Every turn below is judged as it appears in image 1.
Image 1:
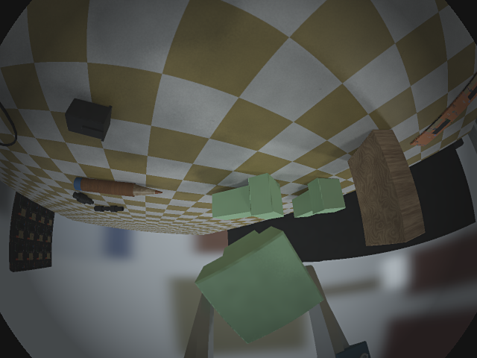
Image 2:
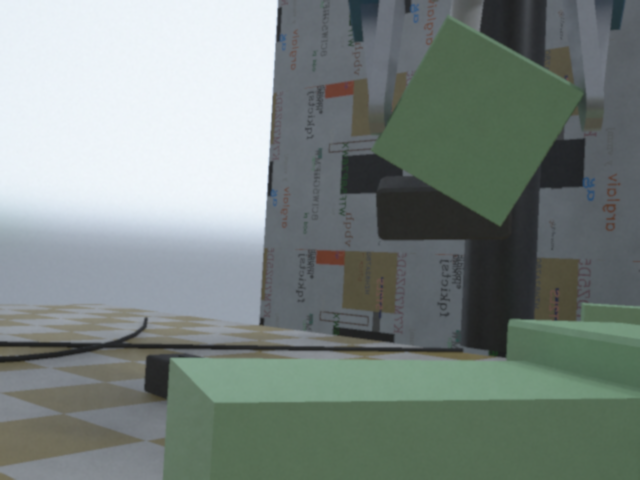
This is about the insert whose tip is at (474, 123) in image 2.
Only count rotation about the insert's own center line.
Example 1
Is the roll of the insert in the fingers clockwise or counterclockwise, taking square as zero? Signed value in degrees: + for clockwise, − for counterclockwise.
-30.7

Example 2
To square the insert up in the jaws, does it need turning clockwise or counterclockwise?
Clockwise
